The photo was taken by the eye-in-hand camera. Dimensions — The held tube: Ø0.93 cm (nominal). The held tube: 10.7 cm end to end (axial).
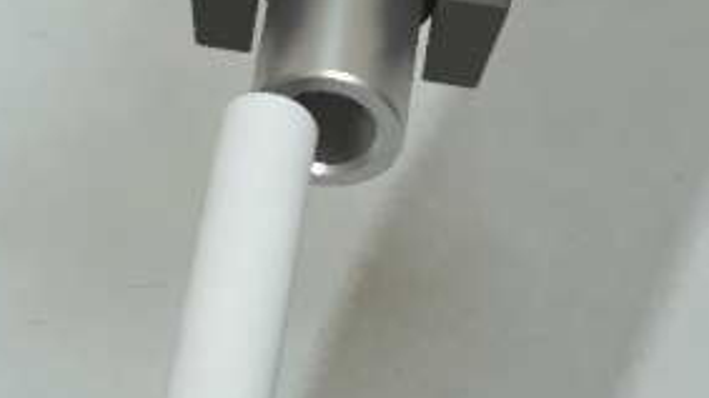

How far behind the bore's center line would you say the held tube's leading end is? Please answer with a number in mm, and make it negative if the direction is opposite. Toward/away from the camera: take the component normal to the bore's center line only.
-2
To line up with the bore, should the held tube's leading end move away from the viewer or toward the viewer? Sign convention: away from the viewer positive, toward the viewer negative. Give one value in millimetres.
2
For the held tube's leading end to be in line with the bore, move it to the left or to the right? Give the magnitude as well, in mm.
5 mm right
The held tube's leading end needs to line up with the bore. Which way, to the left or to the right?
right
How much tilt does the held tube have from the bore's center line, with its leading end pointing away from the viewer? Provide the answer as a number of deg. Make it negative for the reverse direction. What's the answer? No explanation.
0
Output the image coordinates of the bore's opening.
x=324, y=134
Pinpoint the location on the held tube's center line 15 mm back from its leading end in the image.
x=244, y=257
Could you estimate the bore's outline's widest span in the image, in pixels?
102
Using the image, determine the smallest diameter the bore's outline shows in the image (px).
72
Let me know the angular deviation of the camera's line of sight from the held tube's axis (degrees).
47
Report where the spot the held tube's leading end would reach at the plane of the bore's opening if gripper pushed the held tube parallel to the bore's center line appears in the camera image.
x=272, y=108
